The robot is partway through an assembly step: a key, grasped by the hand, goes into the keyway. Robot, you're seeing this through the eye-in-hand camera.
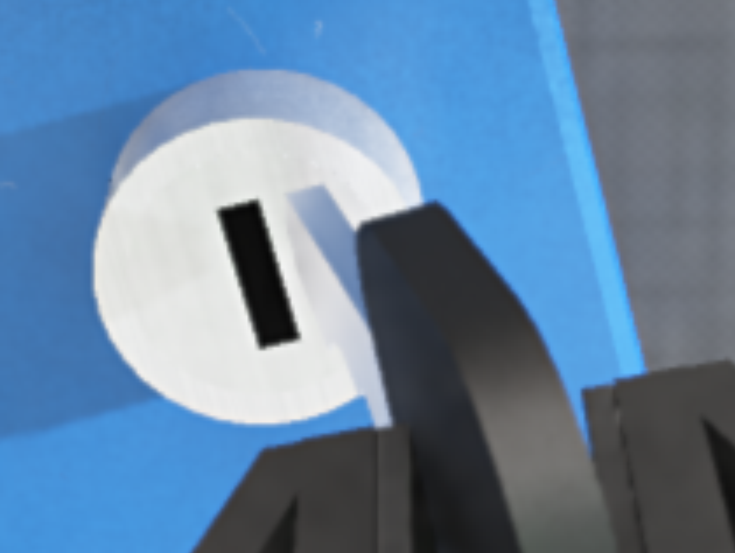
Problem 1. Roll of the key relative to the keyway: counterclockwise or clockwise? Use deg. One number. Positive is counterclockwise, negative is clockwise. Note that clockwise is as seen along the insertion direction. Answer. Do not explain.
-3
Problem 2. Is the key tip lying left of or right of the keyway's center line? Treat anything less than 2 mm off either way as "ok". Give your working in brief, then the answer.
Tip at (310, 244), keyway at (259, 274)
Gap along the axis ≈ 3.7 mm
Pushed straight in, it lands at (312, 218)
Its miss has a component of 48.4 px right
Scale that way ≈ 18.56 px/mm
Offset = 48.4 / 18.56 = 2.6 mm
=> Right
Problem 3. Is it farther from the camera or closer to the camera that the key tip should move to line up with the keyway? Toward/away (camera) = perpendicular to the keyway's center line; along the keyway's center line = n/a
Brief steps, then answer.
Tip at (310, 244), keyway at (259, 274)
Gap along the axis ≈ 3.7 mm
Pushed straight in, it lands at (312, 218)
Its miss has a component of 60.4 px closer to the camera
Scale that way ≈ 17.15 px/mm
Offset = 60.4 / 17.15 = 3.5 mm
=> Farther
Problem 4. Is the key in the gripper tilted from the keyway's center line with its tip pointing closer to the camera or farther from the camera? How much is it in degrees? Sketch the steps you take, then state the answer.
Tip at (310, 244)
30 mm back along its center line: (445, 464)
If it were straight, that would be at (294, 516)
The difference has a component of 55.4 px closer to the camera
At about 21.24 px/mm, that's 55.4 / 21.24 = 2.6 mm
Its tail end leans asin(2.6 / 30) = 5° that way, so its tip points farther from the camera
=> Farther, 5 degrees
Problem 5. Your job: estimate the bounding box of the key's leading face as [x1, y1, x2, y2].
[286, 217, 334, 271]
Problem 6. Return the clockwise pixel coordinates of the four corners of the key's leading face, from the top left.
(286, 228), (324, 217), (334, 260), (296, 271)
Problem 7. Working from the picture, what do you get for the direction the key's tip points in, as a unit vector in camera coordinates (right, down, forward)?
[-0.21, -0.31, 0.93]
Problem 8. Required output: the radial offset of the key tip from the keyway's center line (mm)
4.4 mm
